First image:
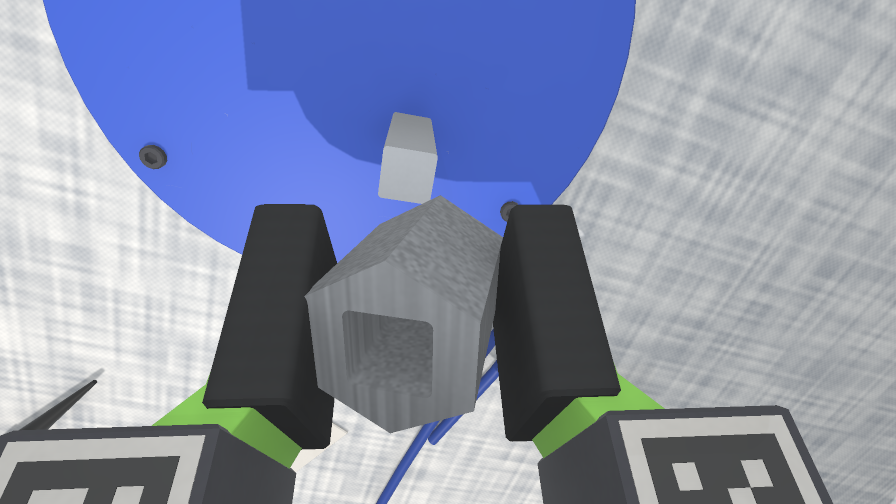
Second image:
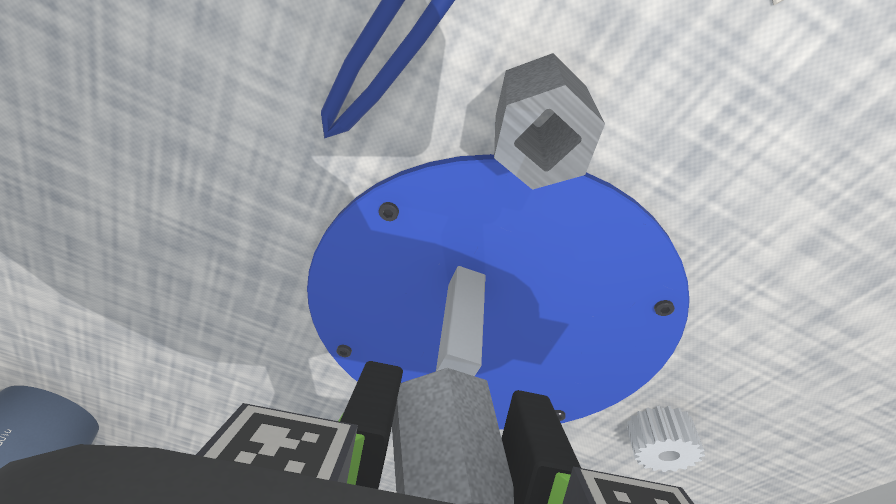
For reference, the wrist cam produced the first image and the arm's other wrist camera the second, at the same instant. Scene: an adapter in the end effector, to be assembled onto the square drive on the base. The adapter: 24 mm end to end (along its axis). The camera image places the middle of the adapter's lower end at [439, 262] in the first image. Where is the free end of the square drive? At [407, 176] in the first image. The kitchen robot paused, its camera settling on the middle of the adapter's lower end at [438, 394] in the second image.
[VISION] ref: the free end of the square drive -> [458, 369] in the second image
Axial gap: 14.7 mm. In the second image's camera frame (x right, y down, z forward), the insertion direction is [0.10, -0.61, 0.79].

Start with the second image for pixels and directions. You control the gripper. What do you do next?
Swing the adapter's back end 15 deg to the left and 6 deg toward the viewer, pivoting on its leading end. Twist it 9 deg clockwise, as seen from its back end. Shift the adapter 4.0 mm to the right and 10.1 mm away from the viewer. Then push it straight on.
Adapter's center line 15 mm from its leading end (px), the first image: [412, 310]
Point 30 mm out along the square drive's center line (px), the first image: [402, 253]
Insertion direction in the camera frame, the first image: [-0.07, -0.46, 0.89]
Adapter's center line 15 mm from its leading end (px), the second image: [449, 467]
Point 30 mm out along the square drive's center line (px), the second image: [446, 492]
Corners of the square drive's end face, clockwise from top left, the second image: [446, 353], [482, 364], [468, 385], [434, 374]
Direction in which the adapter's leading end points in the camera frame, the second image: [-0.16, -0.69, 0.71]
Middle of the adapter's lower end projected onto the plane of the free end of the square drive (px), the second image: [445, 342]
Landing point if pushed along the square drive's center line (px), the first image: [435, 225]
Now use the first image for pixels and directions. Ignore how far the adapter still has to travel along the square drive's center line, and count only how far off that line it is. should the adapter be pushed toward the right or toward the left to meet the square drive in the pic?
toward the left
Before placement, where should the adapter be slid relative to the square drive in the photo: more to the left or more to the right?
It should be slid more to the left.
